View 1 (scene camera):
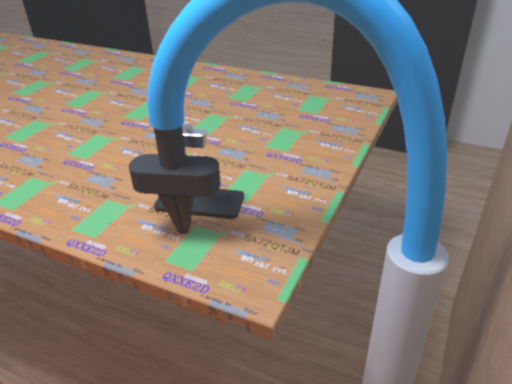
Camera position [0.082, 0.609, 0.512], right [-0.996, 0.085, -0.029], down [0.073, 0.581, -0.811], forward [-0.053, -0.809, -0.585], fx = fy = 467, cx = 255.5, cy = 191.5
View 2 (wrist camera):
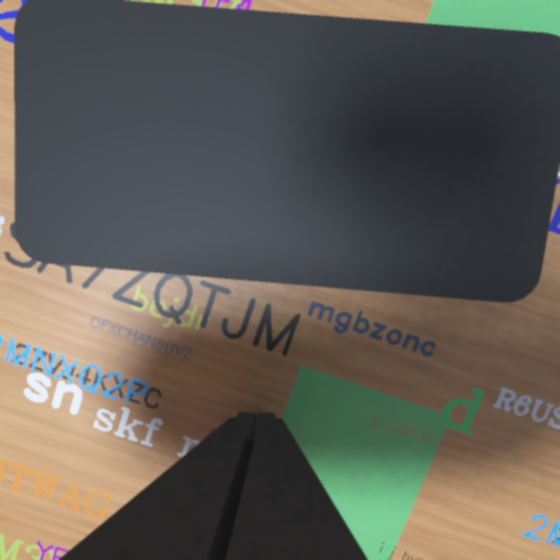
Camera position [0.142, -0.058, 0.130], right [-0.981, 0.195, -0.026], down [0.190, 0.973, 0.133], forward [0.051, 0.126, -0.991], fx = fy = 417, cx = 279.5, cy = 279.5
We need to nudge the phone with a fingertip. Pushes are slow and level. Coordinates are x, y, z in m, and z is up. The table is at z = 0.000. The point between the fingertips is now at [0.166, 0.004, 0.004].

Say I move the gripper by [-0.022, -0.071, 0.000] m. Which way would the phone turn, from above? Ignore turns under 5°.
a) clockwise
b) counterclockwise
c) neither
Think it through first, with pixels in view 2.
The push goes from [256, 430] to [280, 198].
In view 2, it goes mostly up.
The center of mass is at [283, 156].
The push's line passes through the center of mass.
Pushing up, through the center of mass, slides it with almost no turn.
Answer: c
